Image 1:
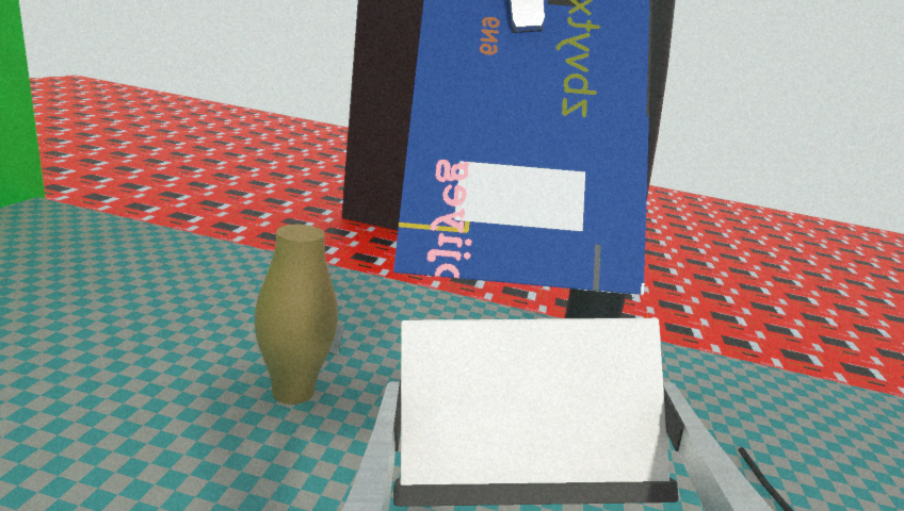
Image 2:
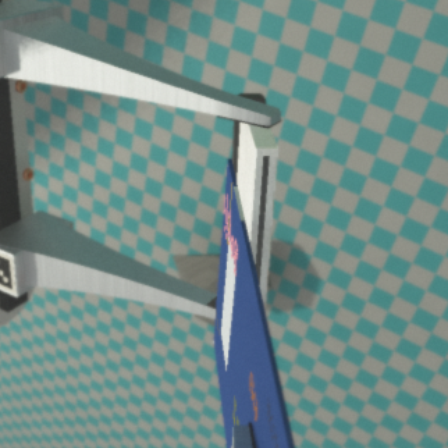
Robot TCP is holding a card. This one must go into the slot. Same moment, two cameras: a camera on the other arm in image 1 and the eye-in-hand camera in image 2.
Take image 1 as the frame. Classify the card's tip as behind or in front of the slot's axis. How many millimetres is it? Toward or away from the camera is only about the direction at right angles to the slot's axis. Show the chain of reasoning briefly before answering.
Image 1: tip at (517, 283), slot at (528, 319)
Image 2: tip at (221, 256), slot at (259, 255)
Let g be the gap along the axis, d the offset away from image 1's camera, and s the offset to the right in image 1
s ≈ -2.2 mm
In image 1 it looks 7.8 mm out along the axis: 1.0 g - 0.05 d = 7.8
In image 2 it looks -8.9 mm across the axis (right is positive): 0.92 d - 0.4 s = -8.9
Solving: g = 7.3 mm, d = -10.6 mm
Answer: in front, 10.6 mm
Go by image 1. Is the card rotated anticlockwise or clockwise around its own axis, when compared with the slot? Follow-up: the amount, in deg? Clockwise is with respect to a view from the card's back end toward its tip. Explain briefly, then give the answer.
Across its tip, its midline runs from (399, 273) to (636, 294)
Matched to the slot, that would run from (399, 272) to (636, 294)
So it's rolled about 1° clockwise
Answer: clockwise, 1 degree
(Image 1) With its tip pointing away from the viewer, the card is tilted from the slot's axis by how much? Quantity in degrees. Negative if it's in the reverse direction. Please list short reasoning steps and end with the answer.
Tip at (517, 283)
50 mm back along its center line: (532, 71)
If it were straight, that would be at (511, 67)
The difference has a component of 3.9 px away from the viewer
At about 2.08 px/mm, that's 3.9 / 2.08 = 1.9 mm
Its back end leans asin(1.9 / 50) = 2° that way, so its tip points toward the viewer
Answer: -2
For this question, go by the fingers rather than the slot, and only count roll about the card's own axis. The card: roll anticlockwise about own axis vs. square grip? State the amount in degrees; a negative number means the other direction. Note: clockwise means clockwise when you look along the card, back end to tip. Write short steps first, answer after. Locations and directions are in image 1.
Across its tip, its midline runs from (399, 273) to (636, 294)
Square in the fingers, that would run from (399, 273) to (636, 294)
So it's rolled about 0°
Answer: 0
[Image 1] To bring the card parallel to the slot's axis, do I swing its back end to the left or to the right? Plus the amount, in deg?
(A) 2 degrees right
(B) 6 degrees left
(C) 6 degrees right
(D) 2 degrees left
B
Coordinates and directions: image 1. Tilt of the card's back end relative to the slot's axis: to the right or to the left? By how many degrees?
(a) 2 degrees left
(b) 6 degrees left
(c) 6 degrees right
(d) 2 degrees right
c
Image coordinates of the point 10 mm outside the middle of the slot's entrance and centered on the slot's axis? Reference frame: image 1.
(527, 276)
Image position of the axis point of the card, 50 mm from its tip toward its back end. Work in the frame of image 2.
(245, 406)
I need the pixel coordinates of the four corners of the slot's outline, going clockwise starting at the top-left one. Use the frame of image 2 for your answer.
(263, 158), (269, 158), (255, 340), (250, 340)
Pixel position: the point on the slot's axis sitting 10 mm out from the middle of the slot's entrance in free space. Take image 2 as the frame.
(263, 275)
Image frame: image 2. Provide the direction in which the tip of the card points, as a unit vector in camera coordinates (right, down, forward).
[0.00, -0.57, 0.82]
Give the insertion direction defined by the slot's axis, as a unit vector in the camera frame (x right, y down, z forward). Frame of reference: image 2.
[0.02, -0.49, 0.87]
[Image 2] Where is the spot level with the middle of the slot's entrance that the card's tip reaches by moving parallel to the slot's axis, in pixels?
(219, 243)
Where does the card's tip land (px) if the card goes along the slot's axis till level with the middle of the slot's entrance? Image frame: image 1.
(518, 317)
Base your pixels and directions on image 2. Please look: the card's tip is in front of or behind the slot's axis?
in front
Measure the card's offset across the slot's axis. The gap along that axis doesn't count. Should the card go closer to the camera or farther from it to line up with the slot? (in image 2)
Farther
